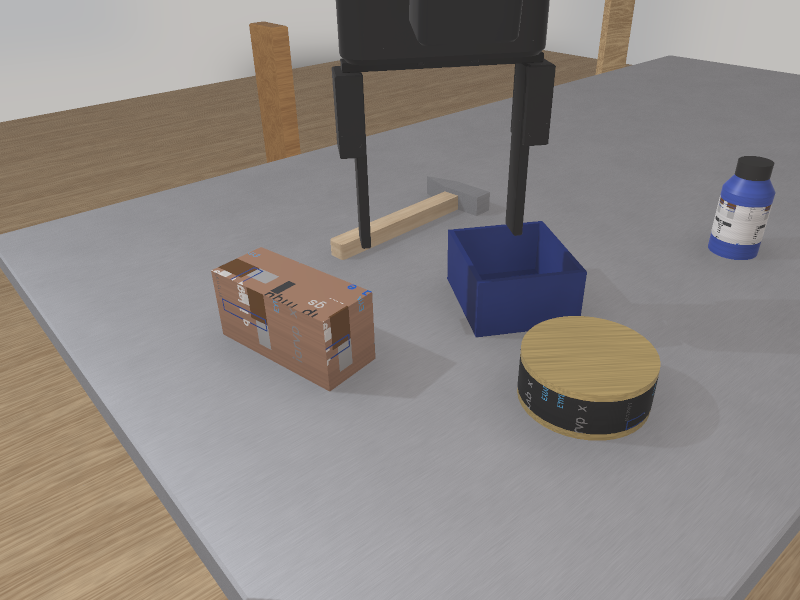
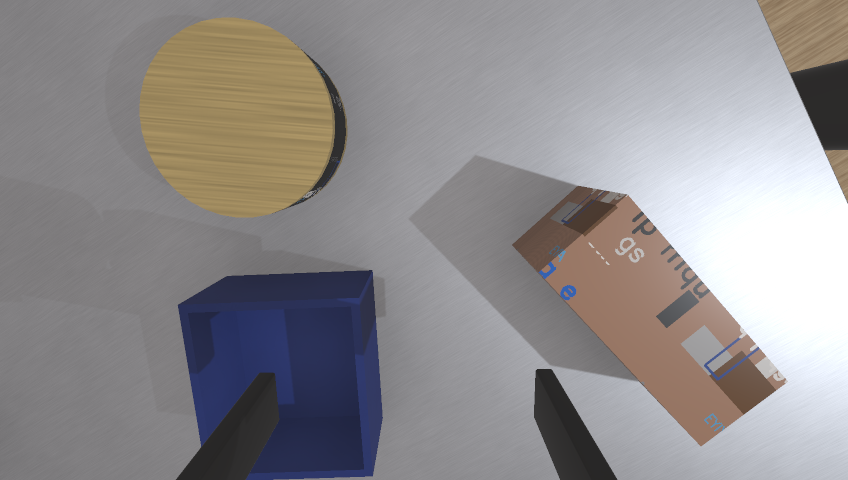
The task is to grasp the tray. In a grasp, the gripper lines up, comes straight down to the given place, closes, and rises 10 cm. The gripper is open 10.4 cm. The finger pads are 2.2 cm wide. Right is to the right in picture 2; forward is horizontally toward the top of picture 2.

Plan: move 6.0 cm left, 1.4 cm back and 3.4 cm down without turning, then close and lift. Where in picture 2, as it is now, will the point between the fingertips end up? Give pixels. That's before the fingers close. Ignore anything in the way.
(287, 381)

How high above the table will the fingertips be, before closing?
3.6 cm

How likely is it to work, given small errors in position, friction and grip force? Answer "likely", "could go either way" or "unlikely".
likely

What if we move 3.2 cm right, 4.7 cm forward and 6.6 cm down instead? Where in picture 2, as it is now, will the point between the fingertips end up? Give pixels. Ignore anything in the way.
(471, 246)
